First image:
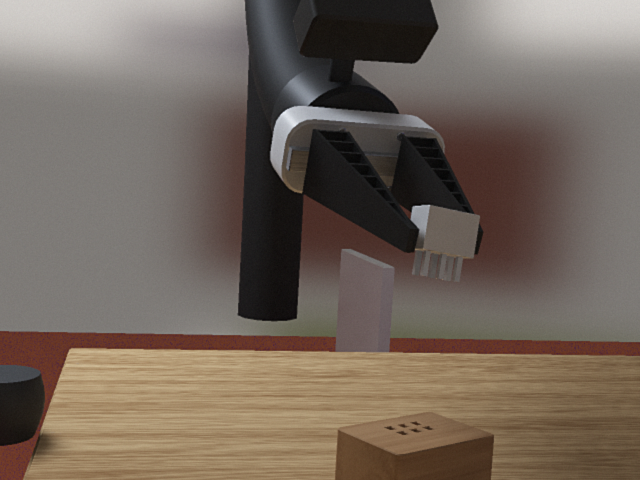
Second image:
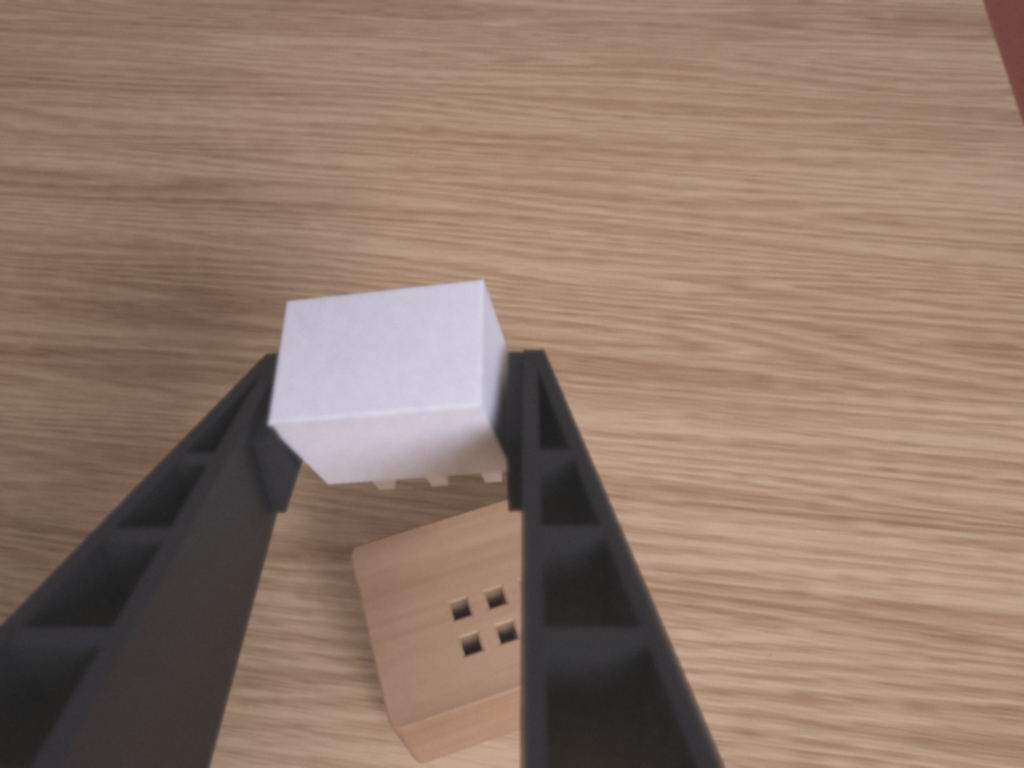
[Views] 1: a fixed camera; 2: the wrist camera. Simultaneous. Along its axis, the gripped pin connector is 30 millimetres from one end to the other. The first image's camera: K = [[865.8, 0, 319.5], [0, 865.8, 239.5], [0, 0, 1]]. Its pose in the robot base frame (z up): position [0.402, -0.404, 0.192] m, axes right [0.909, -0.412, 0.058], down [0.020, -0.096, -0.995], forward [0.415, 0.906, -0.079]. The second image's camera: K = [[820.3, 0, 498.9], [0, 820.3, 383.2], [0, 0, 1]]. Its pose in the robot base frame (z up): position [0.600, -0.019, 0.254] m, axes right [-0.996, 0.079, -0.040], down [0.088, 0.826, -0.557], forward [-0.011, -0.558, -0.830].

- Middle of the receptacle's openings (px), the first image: (410, 428)
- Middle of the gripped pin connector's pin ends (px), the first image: (435, 278)
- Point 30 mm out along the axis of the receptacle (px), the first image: (414, 362)
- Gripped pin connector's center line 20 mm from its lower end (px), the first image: (442, 233)
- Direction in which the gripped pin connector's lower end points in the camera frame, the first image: [-0.16, 0.99, -0.06]
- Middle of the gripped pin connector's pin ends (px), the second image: (441, 453)
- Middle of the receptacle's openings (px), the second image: (501, 614)
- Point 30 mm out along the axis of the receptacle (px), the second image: (494, 561)
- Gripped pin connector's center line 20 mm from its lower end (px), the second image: (402, 390)
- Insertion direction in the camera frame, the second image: [0.04, 0.56, 0.83]
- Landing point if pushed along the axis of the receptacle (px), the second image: (472, 605)
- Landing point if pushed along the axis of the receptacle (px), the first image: (425, 428)

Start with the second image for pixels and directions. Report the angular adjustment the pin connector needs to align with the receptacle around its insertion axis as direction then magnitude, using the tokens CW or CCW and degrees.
CCW 19

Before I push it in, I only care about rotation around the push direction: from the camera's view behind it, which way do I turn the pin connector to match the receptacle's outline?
Counterclockwise

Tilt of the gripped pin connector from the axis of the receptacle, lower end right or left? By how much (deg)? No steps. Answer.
9° right

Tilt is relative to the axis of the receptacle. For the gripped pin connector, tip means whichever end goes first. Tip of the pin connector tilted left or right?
Right

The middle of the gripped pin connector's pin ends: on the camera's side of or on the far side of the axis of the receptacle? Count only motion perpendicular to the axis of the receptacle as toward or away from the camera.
Far side

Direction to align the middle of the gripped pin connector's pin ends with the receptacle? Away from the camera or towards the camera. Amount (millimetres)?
3.0 mm towards

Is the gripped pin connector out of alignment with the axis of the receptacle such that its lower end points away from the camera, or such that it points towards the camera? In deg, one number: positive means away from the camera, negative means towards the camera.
4

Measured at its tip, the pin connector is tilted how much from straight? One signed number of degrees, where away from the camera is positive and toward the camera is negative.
+4°
